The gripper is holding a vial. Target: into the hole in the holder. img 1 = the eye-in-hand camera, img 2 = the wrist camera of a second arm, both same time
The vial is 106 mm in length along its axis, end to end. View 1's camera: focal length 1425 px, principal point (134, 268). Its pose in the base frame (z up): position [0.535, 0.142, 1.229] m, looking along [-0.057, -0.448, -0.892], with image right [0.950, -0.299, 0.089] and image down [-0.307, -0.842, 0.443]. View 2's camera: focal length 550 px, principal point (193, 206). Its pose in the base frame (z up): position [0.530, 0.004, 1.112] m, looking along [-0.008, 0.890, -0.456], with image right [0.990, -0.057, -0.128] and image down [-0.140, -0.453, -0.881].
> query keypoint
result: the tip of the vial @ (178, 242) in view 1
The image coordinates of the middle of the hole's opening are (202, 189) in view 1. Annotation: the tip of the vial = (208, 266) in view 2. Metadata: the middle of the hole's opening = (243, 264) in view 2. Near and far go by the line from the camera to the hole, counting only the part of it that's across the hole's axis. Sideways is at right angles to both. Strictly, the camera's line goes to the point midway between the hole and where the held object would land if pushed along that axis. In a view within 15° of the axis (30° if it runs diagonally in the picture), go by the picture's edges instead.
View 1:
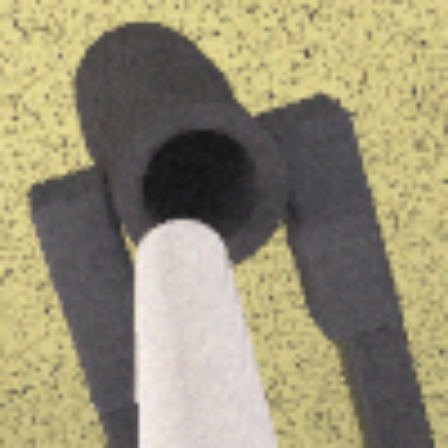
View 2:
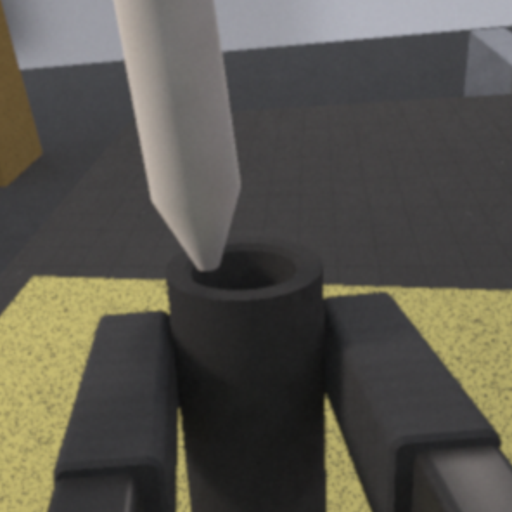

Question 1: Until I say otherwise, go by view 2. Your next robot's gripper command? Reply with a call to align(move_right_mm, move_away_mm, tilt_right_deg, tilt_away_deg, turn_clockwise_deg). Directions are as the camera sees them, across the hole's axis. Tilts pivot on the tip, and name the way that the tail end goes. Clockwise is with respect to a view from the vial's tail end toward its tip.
align(4.6, 5.1, 4, 0, 0)
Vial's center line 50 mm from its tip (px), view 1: (200, 395)
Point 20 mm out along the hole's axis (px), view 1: (226, 229)
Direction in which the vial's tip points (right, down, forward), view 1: [-0.01, -0.29, 0.96]
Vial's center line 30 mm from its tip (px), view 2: (168, 24)
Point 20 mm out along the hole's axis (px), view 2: (234, 120)
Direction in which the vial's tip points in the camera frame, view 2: [0.16, 0.94, 0.29]
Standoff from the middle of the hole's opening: 2.3 mm
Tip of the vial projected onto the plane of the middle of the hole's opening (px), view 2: (209, 282)
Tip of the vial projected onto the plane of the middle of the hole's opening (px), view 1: (176, 238)
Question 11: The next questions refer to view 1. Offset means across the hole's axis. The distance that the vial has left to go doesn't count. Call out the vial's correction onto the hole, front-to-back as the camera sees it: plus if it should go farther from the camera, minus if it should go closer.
-4.0 mm
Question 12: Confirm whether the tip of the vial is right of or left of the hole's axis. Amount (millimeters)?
Left, 5.6 mm
